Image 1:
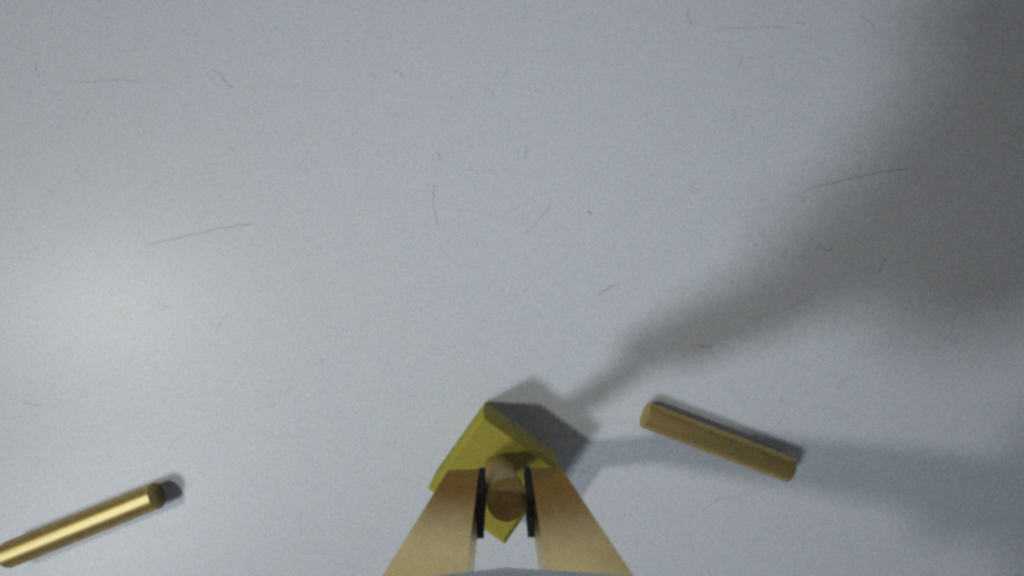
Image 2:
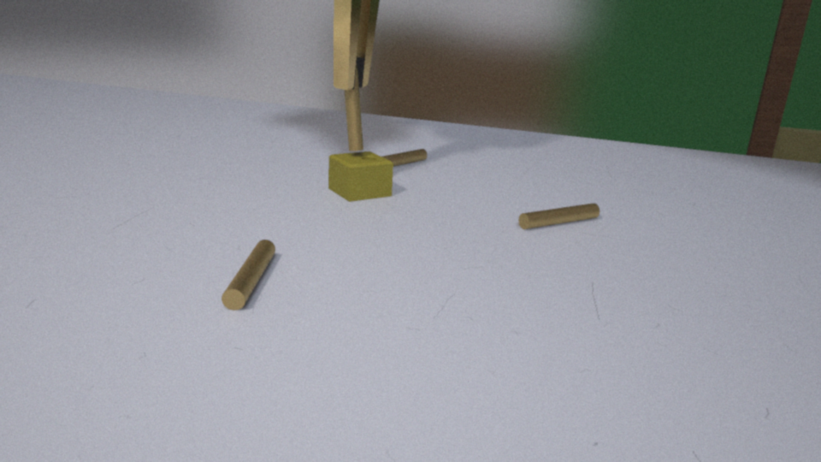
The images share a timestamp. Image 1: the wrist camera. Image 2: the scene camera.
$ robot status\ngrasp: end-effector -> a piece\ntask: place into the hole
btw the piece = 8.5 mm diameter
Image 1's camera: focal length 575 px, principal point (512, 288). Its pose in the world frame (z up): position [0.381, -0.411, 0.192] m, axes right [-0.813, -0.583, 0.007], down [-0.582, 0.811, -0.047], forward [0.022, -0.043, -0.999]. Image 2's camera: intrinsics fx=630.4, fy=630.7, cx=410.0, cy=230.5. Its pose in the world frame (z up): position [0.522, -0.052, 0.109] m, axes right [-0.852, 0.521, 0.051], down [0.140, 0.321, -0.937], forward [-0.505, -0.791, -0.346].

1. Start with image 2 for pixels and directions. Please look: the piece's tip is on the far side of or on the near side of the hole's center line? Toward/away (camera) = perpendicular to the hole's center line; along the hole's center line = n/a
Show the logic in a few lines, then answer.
Image 2: tip at (356, 150), hole at (368, 158)
Image 1: tip at (497, 469), hole at (499, 494)
Let g be the gap along the axis, d the offset away from image 2's camera, and s the offset to the right in image 2
s ≈ -7.4 mm
In image 2 it looks 4.3 mm out along the axis: 0.97 g + 0.24 d = 4.3
In image 1 it looks -1.0 mm across the axis (right is positive): 0.87 d + 0.49 s = -1.0
Solving: g = 3.7 mm, d = 3.0 mm
=> Far side
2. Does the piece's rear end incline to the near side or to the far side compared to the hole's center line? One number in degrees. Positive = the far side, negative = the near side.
7
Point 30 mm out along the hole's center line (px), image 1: (497, 532)
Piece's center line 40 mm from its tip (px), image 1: (504, 492)
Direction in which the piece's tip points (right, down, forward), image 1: [-0.07, 0.19, 0.98]
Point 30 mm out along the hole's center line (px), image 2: (370, 105)
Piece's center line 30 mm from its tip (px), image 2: (352, 97)
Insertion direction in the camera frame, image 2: [-0.05, 0.94, 0.35]
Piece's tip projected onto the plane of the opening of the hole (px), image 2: (356, 156)
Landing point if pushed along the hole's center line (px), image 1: (497, 466)
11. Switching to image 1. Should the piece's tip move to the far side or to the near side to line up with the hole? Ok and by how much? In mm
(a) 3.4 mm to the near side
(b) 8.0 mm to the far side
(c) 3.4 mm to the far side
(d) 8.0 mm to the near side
b
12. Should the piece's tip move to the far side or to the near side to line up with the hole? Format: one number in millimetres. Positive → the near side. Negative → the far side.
-8.0
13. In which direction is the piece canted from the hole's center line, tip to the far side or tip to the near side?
Far side
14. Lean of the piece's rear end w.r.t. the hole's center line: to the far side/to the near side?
Near side
